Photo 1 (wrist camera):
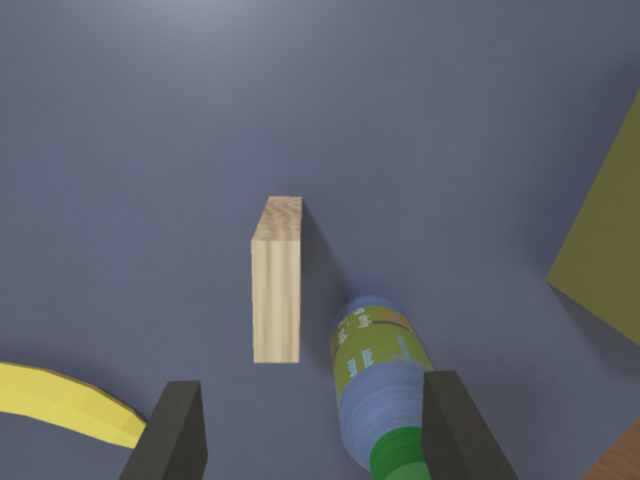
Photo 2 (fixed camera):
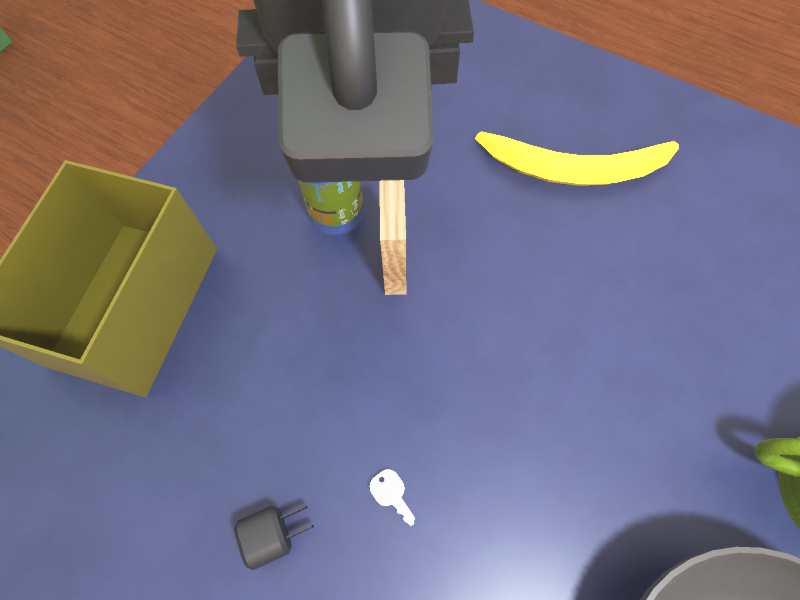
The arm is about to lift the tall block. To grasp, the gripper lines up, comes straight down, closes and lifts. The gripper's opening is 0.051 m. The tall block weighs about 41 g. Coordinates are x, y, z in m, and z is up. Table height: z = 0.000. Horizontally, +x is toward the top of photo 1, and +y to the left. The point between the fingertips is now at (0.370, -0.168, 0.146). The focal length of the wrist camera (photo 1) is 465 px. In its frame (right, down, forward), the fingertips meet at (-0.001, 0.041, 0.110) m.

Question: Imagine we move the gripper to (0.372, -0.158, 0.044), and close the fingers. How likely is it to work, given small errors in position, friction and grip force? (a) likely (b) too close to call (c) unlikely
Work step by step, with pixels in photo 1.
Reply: Open fingertips: (230, 268) and (344, 264)
Their height above the table: 0.044 m
Way in: clear.
The fingers overlap it by 0.043 m from their tips.
Width at the pads: 0.017 m
Once gripped, the pads press on it head-on.
Weight: about 41 g
Center of mass: (281, 265), 0.001 m horizontally from the middle of where it's gripped
The pads can hold that.
Answer: a

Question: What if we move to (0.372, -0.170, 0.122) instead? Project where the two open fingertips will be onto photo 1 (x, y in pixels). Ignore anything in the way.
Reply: (230, 354) and (407, 348)

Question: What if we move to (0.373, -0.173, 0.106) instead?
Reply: (247, 328) and (407, 322)
